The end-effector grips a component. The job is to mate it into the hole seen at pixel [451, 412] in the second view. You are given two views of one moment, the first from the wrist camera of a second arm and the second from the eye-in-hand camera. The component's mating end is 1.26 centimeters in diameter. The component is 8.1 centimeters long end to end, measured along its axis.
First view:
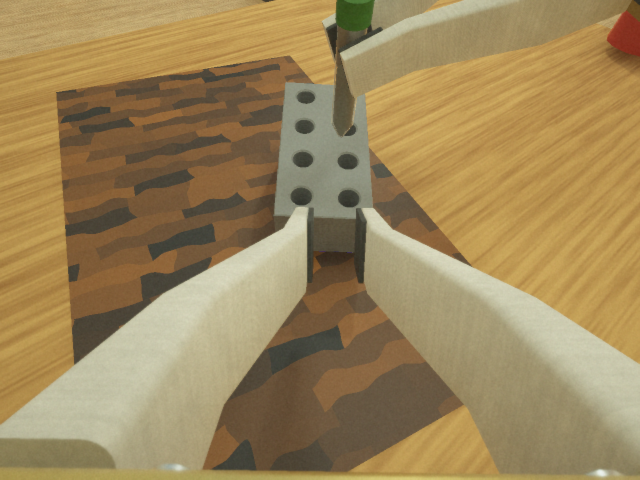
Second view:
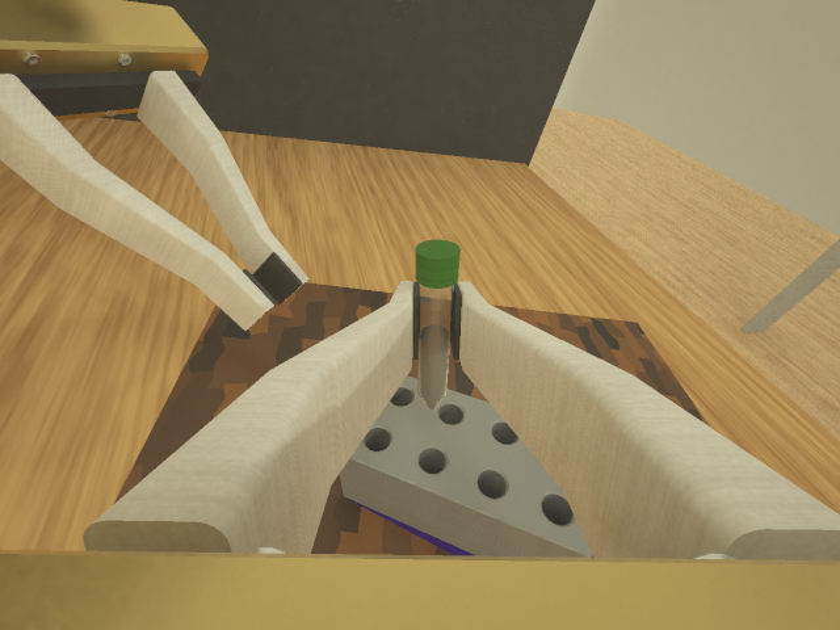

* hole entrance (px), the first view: (302, 158)
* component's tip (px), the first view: (340, 135)
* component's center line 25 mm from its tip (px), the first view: (344, 102)
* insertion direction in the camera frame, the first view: [-0.06, 0.47, 0.88]
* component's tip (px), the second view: (431, 408)
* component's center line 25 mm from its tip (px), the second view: (433, 369)
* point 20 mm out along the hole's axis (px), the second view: (454, 389)
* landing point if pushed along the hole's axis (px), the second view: (428, 442)
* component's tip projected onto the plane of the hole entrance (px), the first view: (336, 166)
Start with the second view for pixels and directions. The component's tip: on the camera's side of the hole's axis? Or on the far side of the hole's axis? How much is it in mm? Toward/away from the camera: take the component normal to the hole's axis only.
20.4 mm to the camera's side
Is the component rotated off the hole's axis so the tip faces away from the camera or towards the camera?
towards
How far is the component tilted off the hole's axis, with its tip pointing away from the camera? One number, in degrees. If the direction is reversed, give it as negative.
-3
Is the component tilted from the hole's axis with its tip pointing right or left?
right
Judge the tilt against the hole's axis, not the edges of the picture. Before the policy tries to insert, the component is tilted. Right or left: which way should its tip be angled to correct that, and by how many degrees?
Left, 3 degrees
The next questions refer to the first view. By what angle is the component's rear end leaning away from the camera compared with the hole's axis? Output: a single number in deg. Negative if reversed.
-3
